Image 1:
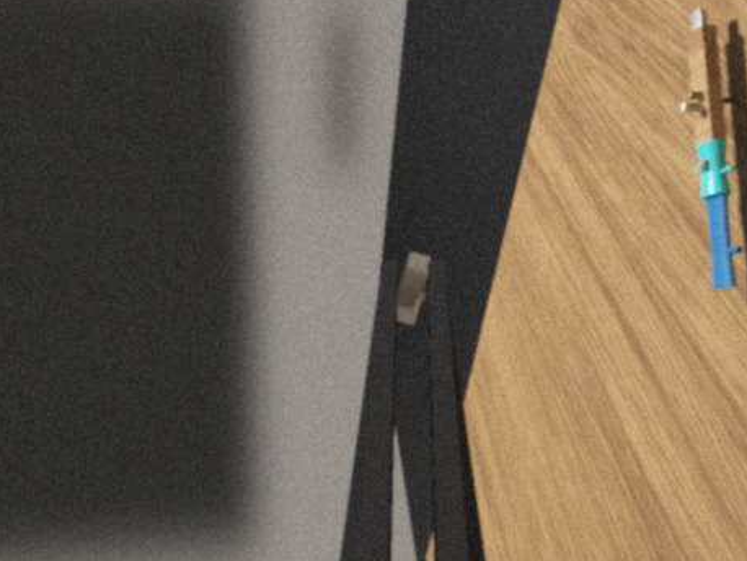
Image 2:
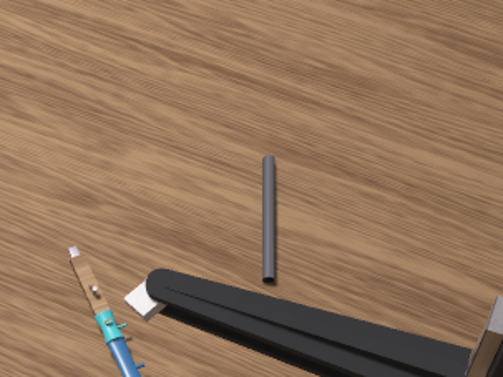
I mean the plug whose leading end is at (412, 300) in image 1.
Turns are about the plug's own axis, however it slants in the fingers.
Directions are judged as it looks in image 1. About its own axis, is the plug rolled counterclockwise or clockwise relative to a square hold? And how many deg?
15.6 deg clockwise
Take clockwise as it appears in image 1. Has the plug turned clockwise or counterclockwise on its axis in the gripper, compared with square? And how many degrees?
15.6 deg clockwise
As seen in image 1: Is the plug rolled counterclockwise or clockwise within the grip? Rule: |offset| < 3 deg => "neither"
clockwise
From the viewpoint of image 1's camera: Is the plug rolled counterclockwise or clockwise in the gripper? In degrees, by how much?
15.6 deg clockwise
